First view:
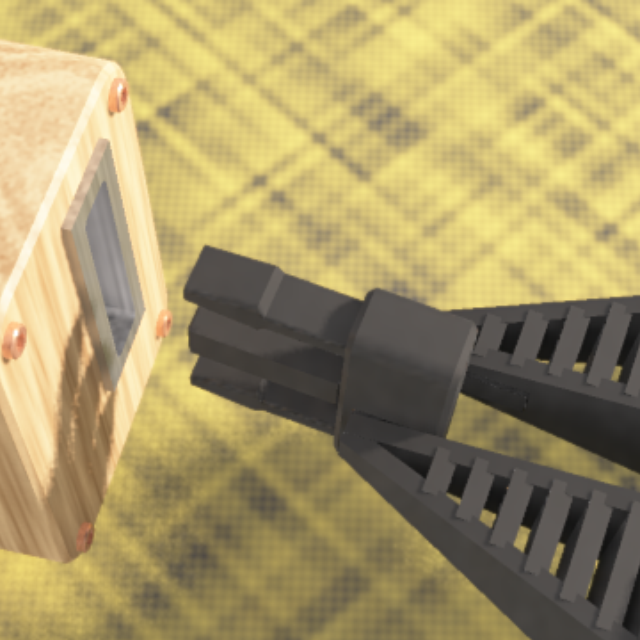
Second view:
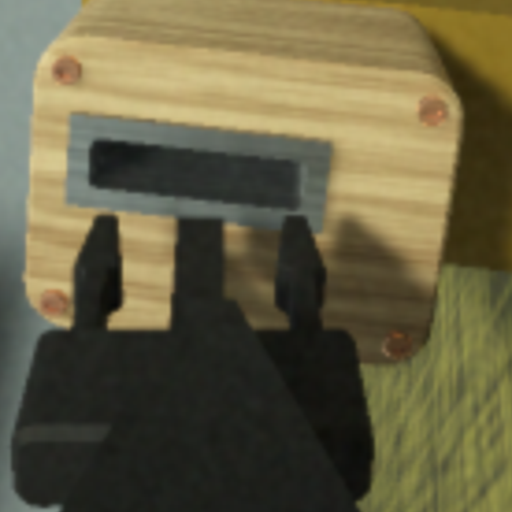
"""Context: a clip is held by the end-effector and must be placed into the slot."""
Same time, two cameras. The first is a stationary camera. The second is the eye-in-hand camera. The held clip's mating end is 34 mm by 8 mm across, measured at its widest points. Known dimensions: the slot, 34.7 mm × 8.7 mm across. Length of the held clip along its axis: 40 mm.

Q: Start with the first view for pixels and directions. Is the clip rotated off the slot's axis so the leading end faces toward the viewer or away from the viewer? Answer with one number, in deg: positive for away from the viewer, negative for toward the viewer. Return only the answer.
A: -1
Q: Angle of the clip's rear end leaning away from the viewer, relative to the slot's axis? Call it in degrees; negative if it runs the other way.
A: 1
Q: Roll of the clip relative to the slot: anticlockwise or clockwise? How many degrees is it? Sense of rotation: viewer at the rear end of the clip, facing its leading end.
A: 4° anticlockwise
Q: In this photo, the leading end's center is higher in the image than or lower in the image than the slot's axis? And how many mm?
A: 3.8 mm lower
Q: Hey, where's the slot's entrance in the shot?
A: (112, 273)
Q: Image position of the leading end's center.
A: (197, 318)
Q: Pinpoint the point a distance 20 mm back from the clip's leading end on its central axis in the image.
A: (326, 364)
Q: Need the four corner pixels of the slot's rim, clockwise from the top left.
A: (104, 176), (136, 315), (118, 360), (84, 225)
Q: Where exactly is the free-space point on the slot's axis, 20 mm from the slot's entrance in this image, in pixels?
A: (244, 301)
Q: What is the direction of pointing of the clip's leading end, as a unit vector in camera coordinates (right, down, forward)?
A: [-0.94, -0.34, 0.04]
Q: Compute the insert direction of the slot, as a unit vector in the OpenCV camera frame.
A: [-0.98, -0.21, 0.07]
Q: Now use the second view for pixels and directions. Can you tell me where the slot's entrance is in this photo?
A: (196, 175)
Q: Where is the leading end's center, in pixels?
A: (200, 237)
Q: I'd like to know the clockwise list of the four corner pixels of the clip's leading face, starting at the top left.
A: (94, 214), (306, 214), (304, 260), (96, 260)
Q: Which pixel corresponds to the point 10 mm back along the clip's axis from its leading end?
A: (199, 283)
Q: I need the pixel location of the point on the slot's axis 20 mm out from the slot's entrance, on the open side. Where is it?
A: (180, 240)
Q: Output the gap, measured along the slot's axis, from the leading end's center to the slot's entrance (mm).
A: 13.5
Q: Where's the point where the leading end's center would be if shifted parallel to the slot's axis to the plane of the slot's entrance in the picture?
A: (209, 193)
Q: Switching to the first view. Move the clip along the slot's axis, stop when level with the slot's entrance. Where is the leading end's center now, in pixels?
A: (108, 299)
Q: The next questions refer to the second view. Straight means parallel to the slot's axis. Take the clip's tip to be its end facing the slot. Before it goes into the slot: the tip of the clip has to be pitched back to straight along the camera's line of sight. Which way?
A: Away from the lens
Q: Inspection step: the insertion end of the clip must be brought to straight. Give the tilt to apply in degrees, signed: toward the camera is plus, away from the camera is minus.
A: -5°
